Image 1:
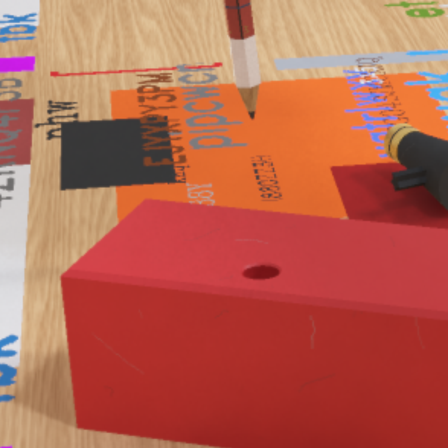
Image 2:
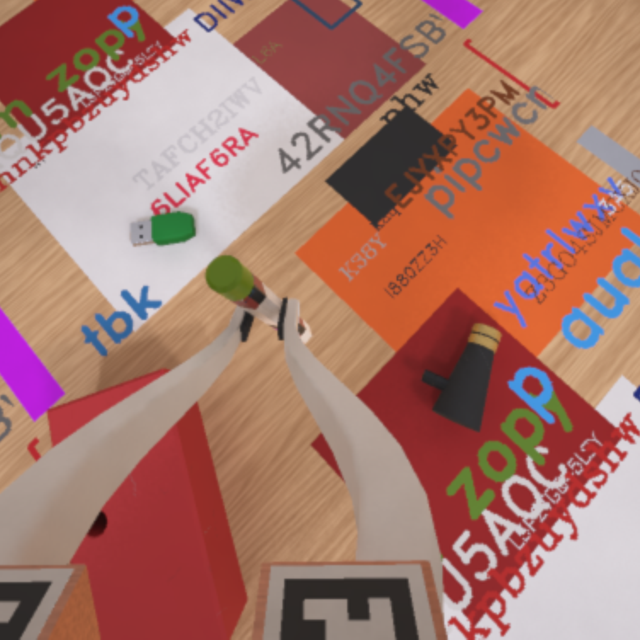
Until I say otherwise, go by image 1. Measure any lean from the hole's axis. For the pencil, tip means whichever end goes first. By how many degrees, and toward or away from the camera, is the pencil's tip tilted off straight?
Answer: 5 degrees, away from the camera.
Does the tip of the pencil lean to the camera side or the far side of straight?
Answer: It leans to the far side, by 5°.
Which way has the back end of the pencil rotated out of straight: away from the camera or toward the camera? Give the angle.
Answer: Toward the camera, 5°
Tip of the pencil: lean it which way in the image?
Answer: Left
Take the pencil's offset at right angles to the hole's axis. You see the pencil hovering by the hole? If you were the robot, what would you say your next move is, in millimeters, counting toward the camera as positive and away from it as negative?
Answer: +103 mm
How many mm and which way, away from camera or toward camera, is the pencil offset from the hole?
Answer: 103 mm away from the camera.
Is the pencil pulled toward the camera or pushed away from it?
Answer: pushed
